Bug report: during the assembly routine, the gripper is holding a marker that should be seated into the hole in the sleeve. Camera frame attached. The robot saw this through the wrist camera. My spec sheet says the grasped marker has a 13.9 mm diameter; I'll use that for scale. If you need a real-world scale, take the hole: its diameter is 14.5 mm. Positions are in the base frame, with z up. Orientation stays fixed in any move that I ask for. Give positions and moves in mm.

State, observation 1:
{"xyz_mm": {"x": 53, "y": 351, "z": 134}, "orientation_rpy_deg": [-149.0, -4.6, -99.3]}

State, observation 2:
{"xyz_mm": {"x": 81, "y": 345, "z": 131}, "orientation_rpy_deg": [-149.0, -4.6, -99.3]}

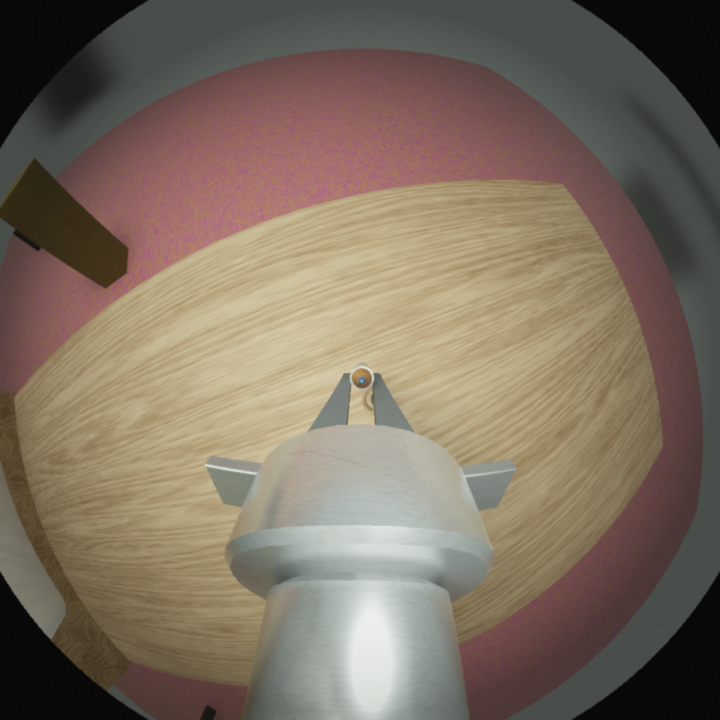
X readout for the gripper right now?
81 mm

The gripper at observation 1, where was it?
{"x": 53, "y": 351, "z": 134}
